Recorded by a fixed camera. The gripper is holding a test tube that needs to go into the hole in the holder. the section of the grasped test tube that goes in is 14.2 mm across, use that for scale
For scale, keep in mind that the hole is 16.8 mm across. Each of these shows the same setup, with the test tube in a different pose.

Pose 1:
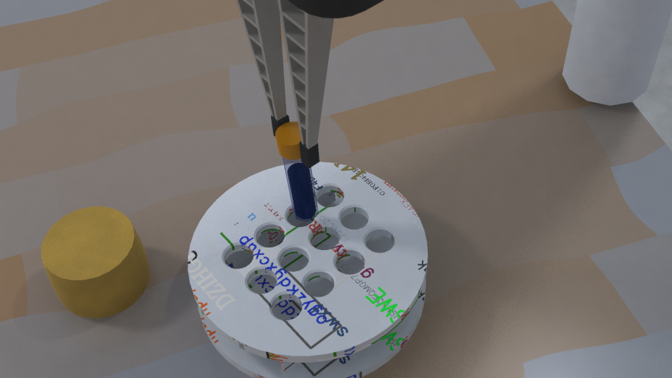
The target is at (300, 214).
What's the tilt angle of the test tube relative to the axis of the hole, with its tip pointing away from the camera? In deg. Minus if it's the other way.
0
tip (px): (306, 212)
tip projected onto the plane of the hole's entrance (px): (307, 224)
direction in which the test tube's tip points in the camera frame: [0.09, 0.65, 0.75]

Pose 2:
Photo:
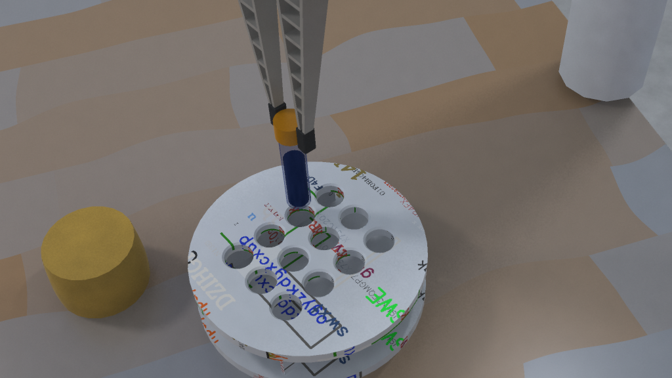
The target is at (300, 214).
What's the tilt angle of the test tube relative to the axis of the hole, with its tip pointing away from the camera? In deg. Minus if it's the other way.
0
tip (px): (299, 200)
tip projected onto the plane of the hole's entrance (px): (300, 214)
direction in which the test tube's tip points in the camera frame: [0.05, 0.66, 0.75]

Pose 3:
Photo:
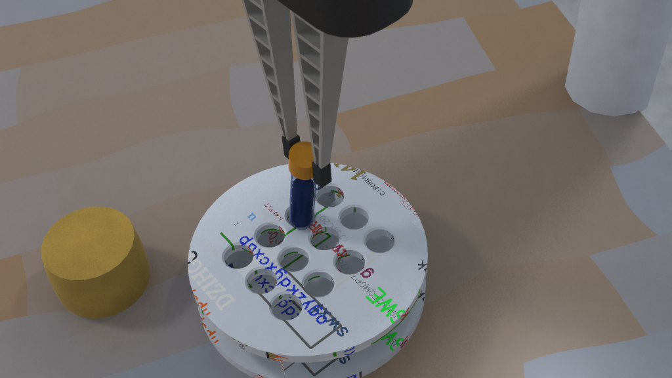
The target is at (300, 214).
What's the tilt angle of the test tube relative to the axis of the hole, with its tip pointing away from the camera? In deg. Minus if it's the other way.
8
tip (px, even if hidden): (301, 220)
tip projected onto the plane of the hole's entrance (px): (301, 221)
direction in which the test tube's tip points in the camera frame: [-0.06, 0.56, 0.83]

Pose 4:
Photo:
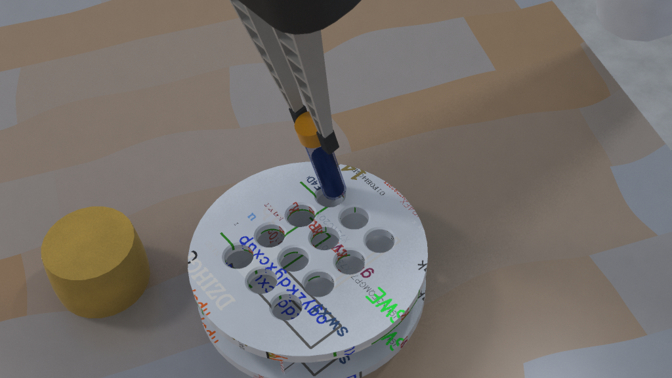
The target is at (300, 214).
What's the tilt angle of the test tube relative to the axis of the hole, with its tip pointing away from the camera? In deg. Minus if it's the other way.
6
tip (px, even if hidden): (334, 190)
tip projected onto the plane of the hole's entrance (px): (335, 194)
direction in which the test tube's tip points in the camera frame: [0.21, 0.56, 0.81]

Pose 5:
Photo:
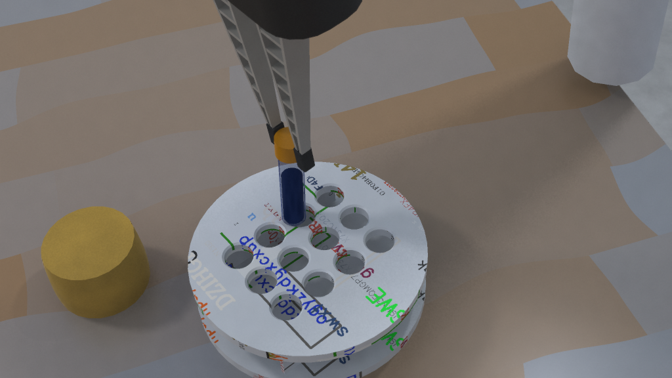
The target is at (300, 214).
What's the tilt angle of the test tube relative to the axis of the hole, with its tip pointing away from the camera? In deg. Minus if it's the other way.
-1
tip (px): (293, 217)
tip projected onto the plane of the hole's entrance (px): (293, 218)
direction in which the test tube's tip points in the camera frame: [0.00, 0.68, 0.74]

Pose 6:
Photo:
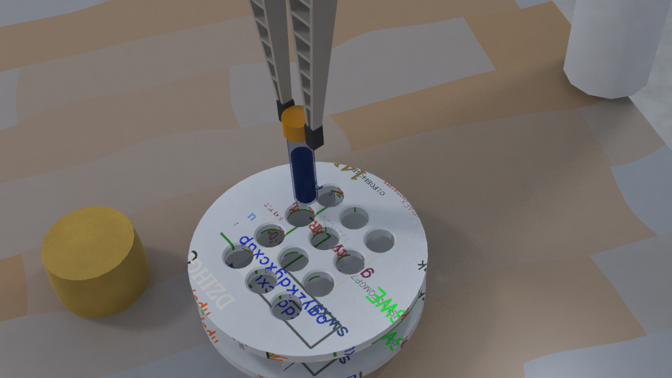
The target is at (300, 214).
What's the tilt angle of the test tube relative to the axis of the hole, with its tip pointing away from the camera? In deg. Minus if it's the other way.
0
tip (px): (306, 197)
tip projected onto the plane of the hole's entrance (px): (307, 209)
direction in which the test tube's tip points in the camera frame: [0.05, 0.66, 0.75]
